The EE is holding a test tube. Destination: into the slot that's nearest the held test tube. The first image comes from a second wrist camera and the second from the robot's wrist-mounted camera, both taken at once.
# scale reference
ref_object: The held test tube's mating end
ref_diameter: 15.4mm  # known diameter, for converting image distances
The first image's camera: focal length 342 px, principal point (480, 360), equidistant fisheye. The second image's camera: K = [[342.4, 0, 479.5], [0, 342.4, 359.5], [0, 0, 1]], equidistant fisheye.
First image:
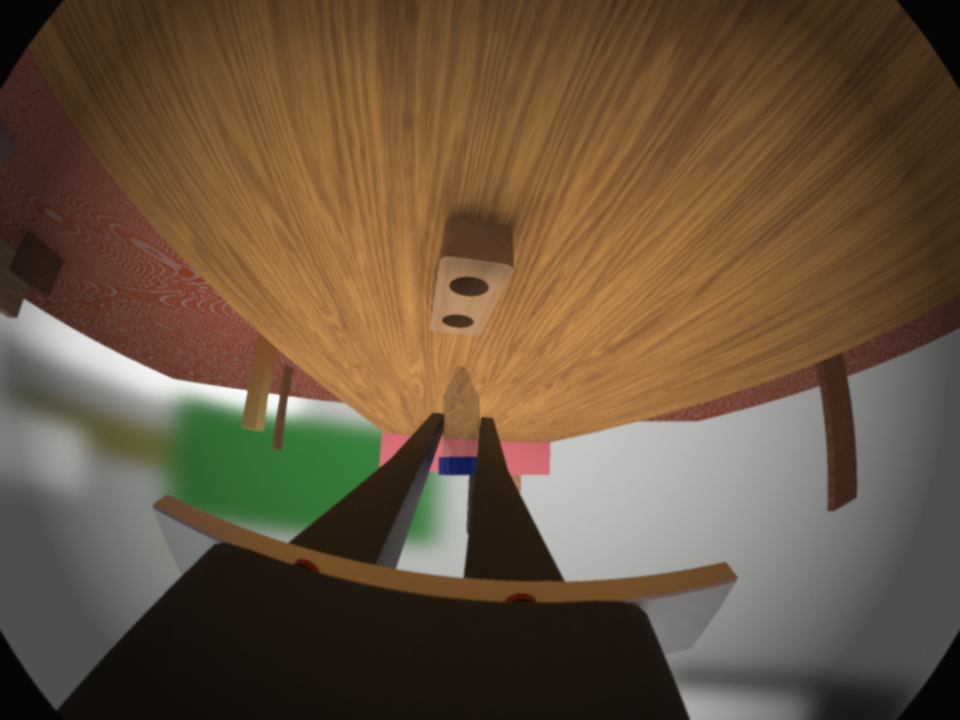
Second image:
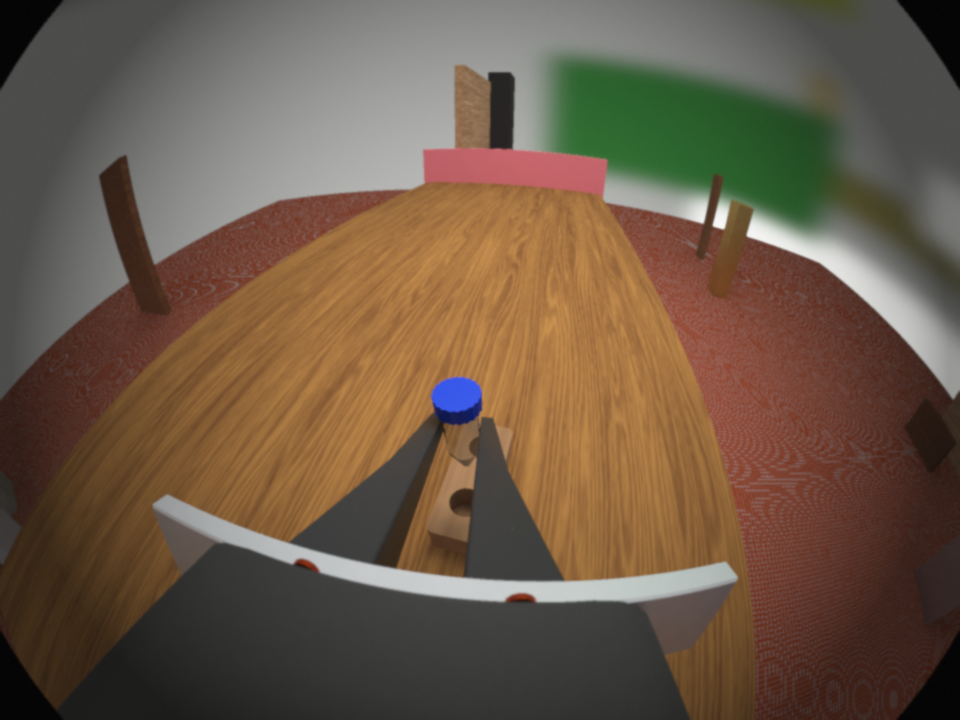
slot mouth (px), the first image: (469, 287)
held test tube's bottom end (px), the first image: (460, 367)
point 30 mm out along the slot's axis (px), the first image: (465, 345)
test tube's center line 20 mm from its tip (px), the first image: (461, 412)
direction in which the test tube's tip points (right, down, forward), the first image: [-0.02, -0.95, 0.31]
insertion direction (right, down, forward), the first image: [0.04, -0.95, 0.31]
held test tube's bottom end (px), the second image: (466, 463)
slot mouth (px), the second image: (465, 502)
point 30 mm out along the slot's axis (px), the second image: (464, 474)
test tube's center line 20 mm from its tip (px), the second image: (462, 437)
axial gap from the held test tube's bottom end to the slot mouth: 40.3 mm
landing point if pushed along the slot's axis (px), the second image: (468, 502)
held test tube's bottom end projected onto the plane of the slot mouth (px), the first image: (466, 286)
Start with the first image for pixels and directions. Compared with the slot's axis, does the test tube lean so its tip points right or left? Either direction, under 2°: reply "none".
left
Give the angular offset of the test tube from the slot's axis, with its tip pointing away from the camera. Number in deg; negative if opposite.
0.3
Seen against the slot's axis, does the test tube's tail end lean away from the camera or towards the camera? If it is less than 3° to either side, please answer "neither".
neither
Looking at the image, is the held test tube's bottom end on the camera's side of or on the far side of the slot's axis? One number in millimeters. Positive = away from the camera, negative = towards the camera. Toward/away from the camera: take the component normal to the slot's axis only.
0.1
